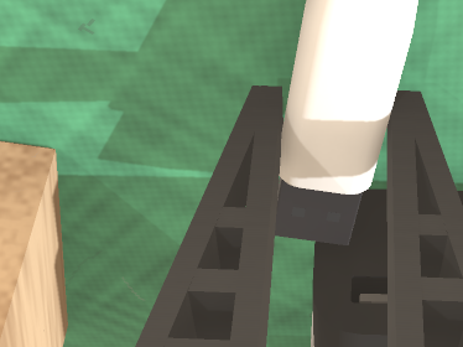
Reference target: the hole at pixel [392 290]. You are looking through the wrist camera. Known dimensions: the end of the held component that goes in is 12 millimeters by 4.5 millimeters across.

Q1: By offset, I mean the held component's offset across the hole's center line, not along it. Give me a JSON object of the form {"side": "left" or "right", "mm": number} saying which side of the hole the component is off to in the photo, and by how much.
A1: {"side": "left", "mm": 13}
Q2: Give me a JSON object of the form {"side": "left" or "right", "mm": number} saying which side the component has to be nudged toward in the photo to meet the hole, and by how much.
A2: {"side": "right", "mm": 13}
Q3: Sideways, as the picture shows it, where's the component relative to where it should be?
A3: Too far left
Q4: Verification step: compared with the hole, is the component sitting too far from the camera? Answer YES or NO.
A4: YES
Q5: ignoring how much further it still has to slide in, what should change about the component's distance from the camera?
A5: make it closer
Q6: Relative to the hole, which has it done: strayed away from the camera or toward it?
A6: away
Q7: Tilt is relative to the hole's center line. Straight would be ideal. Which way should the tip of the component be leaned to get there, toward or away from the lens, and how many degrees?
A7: Away from the lens, 11°
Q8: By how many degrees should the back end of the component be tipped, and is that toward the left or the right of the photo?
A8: 10°, toward the left.
